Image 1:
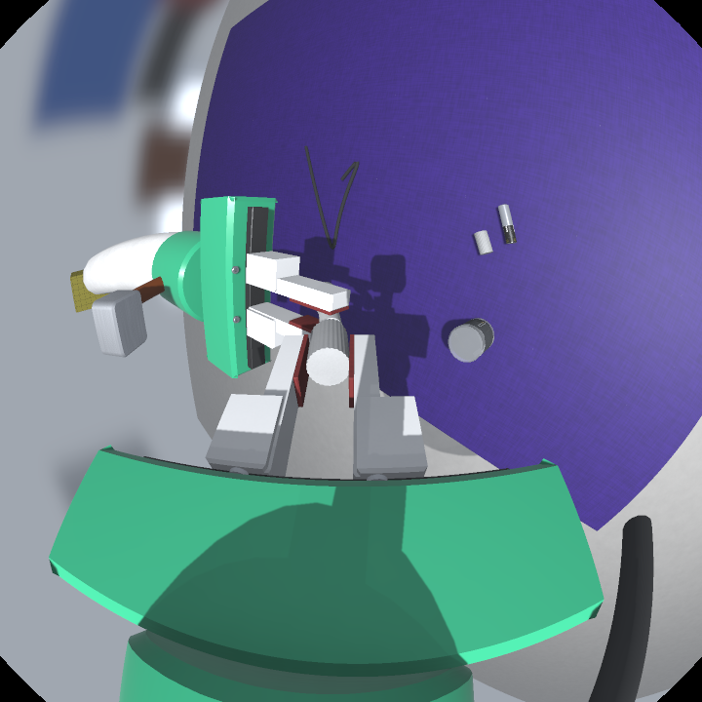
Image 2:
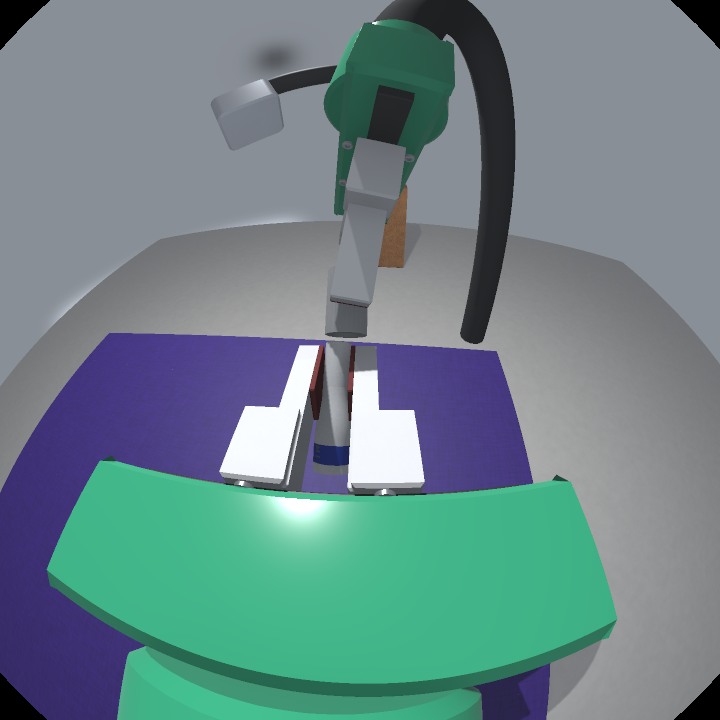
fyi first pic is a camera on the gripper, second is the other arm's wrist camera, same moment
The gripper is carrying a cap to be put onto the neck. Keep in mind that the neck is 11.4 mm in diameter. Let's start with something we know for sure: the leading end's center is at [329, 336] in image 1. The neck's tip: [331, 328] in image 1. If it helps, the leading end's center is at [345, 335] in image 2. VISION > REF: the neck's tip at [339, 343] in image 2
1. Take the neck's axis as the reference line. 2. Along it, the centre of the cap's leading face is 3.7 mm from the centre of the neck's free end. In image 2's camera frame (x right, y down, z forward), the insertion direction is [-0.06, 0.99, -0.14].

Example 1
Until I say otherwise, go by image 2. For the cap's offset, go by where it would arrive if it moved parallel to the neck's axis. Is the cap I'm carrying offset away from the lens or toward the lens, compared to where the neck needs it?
It's offset toward the lens.

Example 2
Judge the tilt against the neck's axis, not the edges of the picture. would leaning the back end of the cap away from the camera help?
yes

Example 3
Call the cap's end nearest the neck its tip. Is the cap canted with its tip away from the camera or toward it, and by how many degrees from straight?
Tip away from the camera, 5°

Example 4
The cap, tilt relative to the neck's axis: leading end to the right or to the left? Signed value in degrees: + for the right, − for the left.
2

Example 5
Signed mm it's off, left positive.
-3 mm
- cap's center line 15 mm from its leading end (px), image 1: [328, 351]
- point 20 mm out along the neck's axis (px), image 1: [335, 348]
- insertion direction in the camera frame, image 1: [-0.14, -0.51, 0.85]
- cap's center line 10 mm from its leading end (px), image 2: [346, 312]
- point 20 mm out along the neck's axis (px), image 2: [342, 300]
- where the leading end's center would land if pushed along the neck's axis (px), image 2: [345, 343]
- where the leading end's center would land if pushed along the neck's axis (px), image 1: [328, 333]

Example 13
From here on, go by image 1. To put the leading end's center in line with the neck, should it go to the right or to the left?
right

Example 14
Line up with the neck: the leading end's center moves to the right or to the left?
right
